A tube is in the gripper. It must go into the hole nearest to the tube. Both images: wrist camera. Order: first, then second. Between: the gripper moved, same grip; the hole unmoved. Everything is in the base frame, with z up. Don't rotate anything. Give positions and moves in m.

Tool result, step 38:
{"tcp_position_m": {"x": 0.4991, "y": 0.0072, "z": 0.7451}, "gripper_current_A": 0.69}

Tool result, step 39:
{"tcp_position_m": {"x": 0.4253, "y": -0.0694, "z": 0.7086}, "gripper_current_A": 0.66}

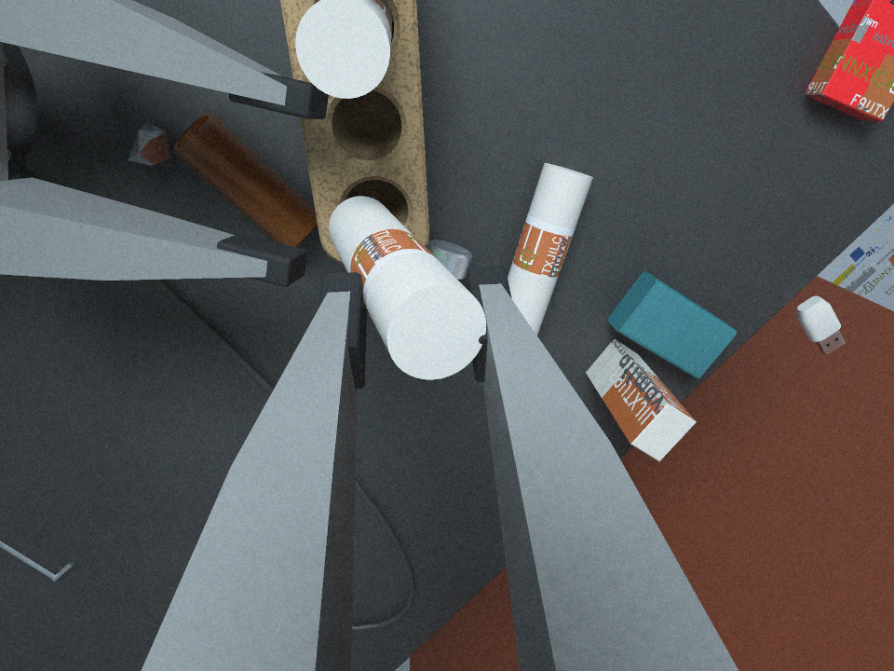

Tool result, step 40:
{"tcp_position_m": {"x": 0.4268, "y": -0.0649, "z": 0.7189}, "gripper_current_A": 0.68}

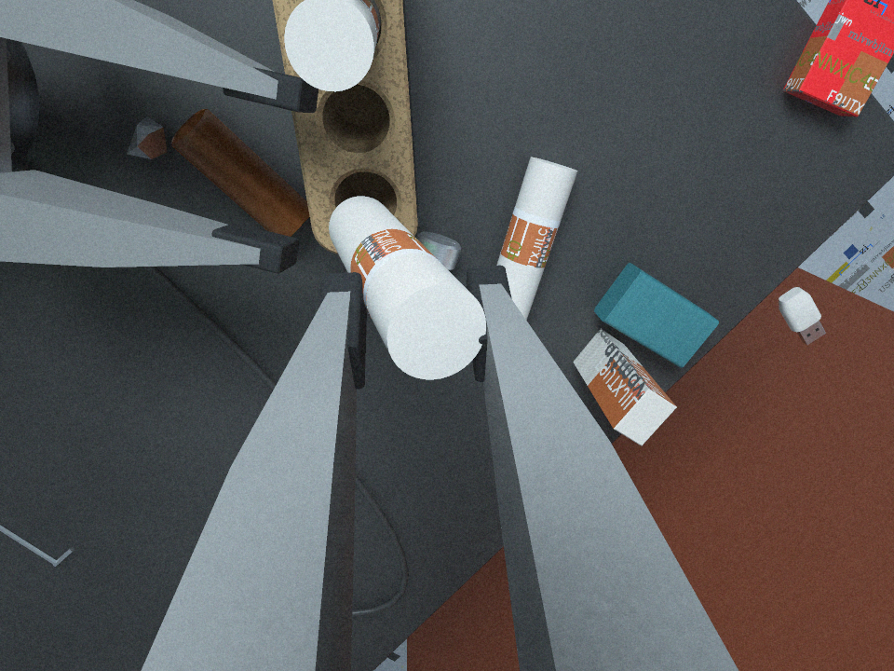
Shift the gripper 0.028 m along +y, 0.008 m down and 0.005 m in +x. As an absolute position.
{"x": 0.4318, "y": -0.0369, "z": 0.7109}

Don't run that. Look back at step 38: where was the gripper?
{"x": 0.4991, "y": 0.0072, "z": 0.7451}
